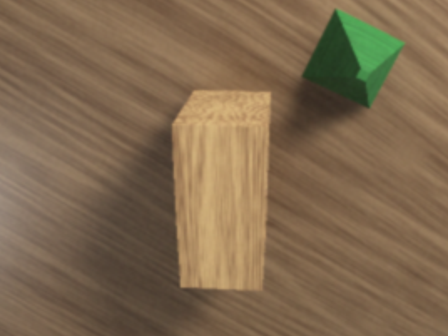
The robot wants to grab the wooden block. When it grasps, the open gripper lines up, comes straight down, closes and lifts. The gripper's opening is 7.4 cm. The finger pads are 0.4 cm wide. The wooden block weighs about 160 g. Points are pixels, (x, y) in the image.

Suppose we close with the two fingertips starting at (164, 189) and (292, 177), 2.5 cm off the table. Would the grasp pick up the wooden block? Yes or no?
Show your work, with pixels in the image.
Way in: clear.
The fingers overlap it by 4.2 cm from their tips.
Width at the pads: 4.5 cm
Once gripped, the pads press on it about 10° from head-on.
Weight: about 160 g
Center of mass: (226, 186), 0.2 cm horizontally from the middle of where it's gripped
The pads can hold that.
Answer: Yes
